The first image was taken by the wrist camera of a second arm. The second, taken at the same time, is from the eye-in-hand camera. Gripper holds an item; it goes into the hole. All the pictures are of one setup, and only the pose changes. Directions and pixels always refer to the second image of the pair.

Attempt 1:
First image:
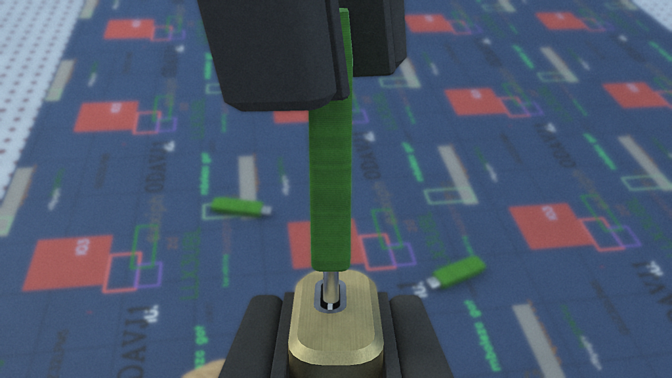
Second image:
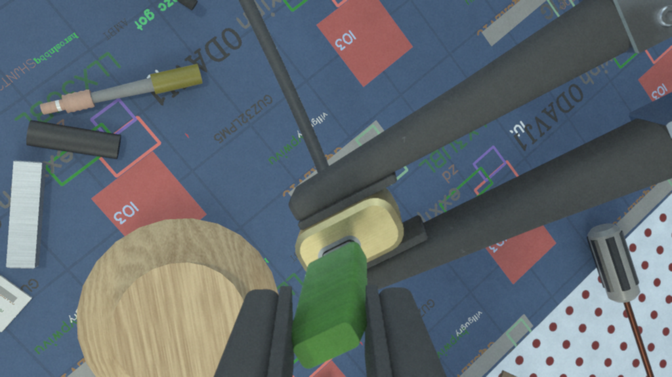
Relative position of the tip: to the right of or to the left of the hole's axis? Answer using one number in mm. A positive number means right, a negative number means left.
0

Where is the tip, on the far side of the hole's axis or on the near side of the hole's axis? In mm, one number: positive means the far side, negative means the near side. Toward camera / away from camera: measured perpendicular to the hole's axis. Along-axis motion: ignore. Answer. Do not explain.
0

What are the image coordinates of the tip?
(338, 251)

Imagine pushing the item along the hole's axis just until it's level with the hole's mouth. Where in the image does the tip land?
(338, 250)

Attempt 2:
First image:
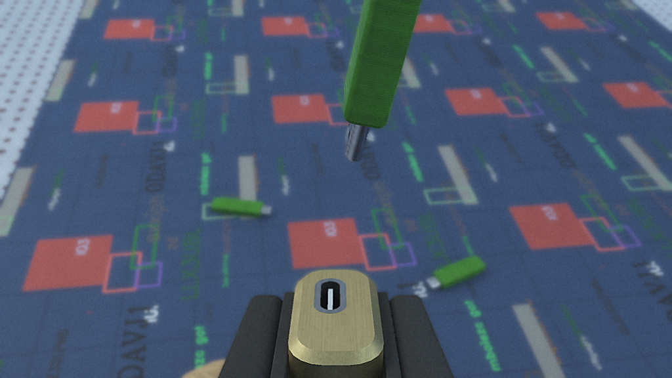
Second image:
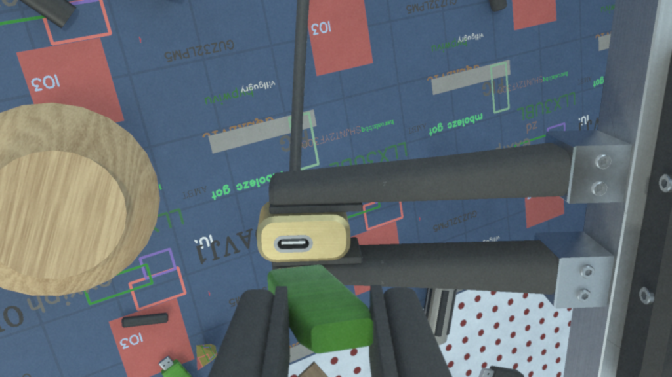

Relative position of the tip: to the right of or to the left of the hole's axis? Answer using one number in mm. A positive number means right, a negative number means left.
-1

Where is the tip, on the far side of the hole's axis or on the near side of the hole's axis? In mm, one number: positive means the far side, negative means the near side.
-3

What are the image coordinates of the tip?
(290, 272)

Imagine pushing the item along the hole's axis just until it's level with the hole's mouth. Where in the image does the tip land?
(291, 232)

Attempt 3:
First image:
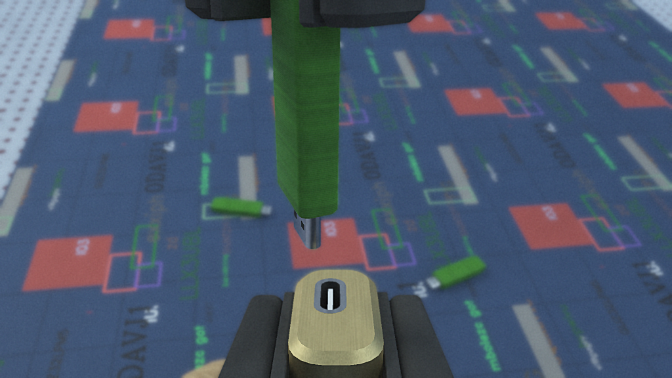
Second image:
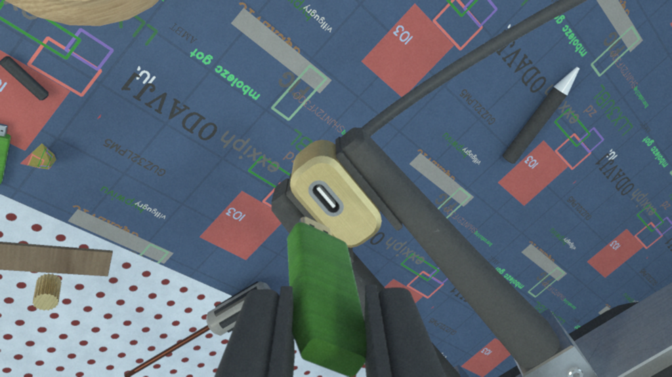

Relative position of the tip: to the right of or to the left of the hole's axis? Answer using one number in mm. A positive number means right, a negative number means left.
-3

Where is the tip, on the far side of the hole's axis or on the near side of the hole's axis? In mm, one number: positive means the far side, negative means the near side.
3

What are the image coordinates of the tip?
(315, 226)

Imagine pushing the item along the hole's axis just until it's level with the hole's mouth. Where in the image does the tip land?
(315, 208)
